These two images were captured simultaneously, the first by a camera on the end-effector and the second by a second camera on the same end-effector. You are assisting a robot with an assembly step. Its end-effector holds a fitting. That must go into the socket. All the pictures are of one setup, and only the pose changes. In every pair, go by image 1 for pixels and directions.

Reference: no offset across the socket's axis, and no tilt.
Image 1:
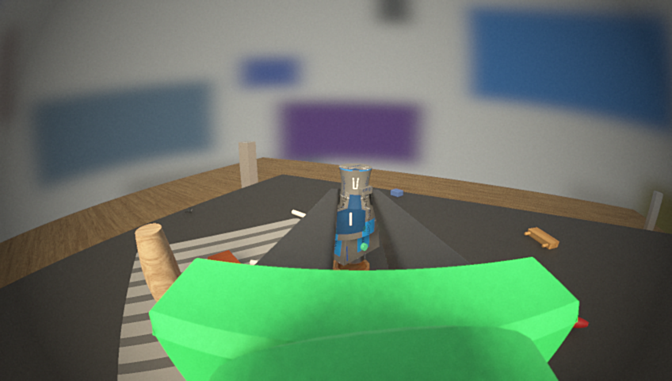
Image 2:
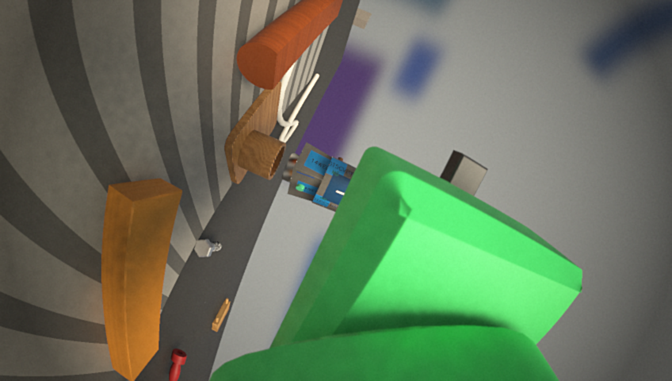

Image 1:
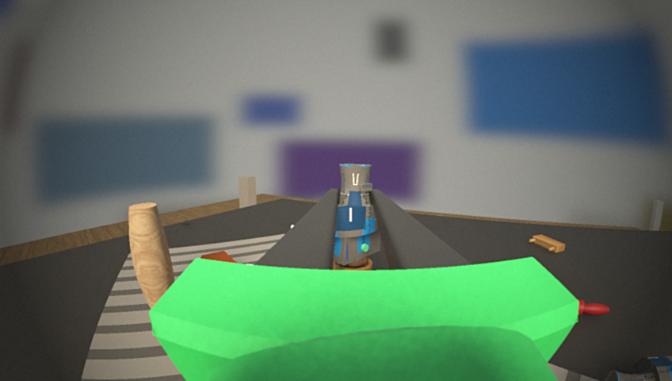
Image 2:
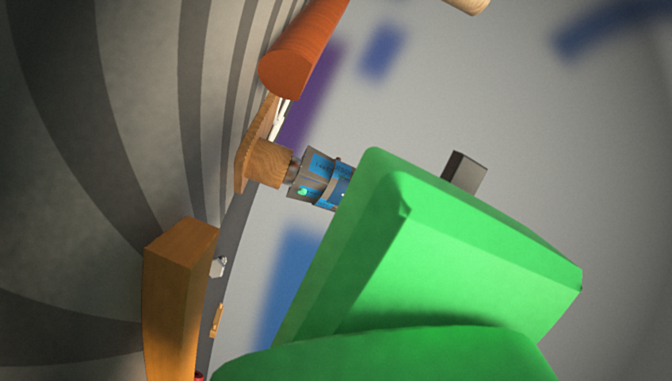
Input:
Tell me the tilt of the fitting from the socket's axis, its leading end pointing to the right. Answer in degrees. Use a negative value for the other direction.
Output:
0
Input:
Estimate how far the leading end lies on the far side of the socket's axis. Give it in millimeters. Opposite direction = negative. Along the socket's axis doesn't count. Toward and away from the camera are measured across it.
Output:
+0.5
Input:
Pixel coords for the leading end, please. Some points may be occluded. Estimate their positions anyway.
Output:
(352, 261)
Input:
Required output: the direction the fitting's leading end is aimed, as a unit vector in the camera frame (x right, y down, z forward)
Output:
[-0.02, 0.99, 0.13]
